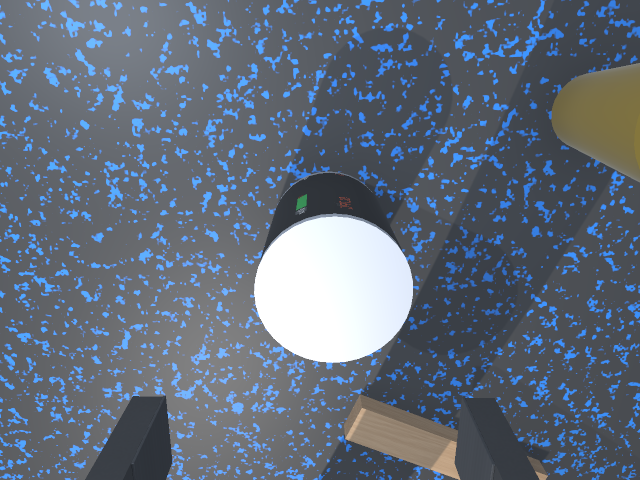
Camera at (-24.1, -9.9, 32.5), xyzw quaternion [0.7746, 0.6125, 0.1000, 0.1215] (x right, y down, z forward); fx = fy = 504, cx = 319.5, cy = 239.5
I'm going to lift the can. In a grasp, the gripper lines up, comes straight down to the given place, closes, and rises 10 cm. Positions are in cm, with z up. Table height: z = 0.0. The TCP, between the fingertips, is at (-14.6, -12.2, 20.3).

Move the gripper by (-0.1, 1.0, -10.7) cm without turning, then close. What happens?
It's held firmly, and lifts cleanly.

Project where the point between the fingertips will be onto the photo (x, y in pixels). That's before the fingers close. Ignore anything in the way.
(334, 279)

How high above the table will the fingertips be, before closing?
9.6 cm

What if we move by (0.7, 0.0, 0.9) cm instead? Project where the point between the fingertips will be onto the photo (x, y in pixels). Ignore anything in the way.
(319, 472)

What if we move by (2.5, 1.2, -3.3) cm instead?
(363, 419)

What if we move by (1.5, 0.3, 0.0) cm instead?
(335, 467)

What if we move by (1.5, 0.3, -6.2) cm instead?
(331, 358)

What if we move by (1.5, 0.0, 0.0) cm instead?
(325, 471)

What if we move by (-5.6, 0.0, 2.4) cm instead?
(251, 290)

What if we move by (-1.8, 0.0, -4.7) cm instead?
(303, 304)

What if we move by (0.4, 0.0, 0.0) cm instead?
(317, 441)
